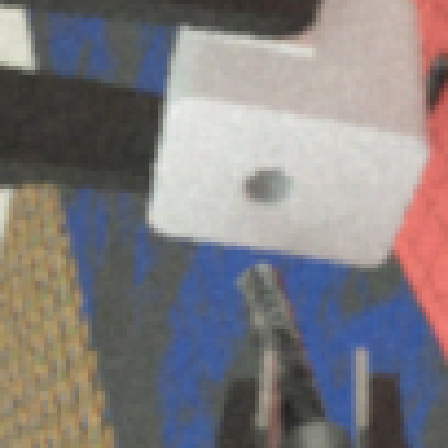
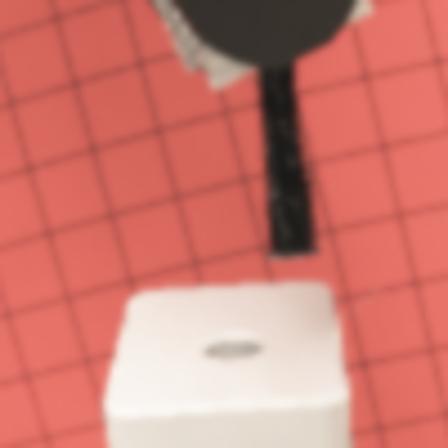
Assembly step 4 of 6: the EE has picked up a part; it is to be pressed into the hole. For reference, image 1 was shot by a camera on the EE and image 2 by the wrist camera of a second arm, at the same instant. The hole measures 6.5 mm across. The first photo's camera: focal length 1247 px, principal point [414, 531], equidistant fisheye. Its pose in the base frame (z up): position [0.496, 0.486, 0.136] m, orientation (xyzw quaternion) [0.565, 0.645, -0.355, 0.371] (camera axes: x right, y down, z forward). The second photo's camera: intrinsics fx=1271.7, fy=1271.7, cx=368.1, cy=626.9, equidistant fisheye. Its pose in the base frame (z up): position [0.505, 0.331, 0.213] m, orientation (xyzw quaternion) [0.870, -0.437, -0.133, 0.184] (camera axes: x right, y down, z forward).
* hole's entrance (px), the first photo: [269, 189]
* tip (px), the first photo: [259, 278]
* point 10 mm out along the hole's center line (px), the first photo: [266, 242]
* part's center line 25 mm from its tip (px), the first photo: [305, 425]
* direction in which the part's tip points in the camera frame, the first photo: [-0.30, -0.82, 0.49]
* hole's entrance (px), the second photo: [232, 345]
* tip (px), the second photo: [294, 256]
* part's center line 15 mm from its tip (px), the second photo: [280, 117]
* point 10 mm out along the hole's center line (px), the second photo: [227, 259]
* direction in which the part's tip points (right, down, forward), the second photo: [0.09, 0.92, 0.37]
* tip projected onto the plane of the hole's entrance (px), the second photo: [298, 340]
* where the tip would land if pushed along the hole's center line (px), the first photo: [261, 227]
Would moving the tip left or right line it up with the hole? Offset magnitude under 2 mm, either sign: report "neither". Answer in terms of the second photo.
left
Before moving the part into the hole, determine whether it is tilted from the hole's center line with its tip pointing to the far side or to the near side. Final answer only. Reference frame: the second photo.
near side
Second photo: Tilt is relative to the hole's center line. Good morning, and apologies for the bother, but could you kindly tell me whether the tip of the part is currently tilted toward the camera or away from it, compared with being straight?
Toward
